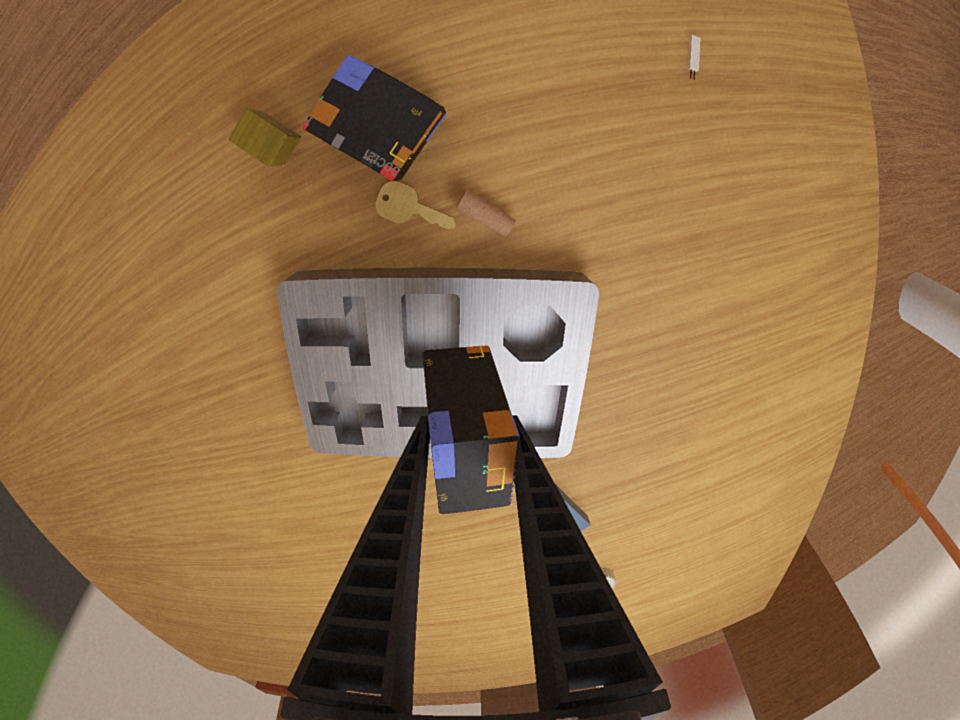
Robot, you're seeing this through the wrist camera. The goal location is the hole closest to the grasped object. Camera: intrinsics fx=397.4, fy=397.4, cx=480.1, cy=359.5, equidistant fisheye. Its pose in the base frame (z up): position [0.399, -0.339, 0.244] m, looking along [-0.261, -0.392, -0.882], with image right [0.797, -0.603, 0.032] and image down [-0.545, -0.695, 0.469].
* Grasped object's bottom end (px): [457, 385]
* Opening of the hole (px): [431, 332]
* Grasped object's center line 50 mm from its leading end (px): [473, 467]
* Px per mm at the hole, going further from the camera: 1.6
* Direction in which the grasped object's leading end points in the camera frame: [-0.17, -0.58, 0.79]
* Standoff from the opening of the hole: 43.9 mm
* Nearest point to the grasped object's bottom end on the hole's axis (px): [423, 371]
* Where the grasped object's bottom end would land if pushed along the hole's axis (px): [458, 345]

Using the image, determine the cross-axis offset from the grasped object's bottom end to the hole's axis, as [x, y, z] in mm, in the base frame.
[-7.3, 16.0, 0.0]

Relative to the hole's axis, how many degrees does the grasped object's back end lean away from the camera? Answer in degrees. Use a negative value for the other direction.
7

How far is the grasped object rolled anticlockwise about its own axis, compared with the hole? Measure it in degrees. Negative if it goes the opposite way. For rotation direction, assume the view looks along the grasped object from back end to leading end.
1

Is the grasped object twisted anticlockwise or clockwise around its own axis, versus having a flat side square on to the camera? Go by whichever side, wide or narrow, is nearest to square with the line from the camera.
Clockwise

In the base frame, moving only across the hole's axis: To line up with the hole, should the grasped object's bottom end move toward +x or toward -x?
-x

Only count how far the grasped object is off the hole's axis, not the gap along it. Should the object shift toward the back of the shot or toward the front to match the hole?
Toward the front

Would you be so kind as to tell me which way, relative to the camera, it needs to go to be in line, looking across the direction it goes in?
Toward the camera

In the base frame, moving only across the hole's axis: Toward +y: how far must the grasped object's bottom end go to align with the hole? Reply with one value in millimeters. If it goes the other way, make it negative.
16.0

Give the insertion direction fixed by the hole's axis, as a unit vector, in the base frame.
[0.00, 0.00, -1.00]
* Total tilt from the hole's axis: 11°
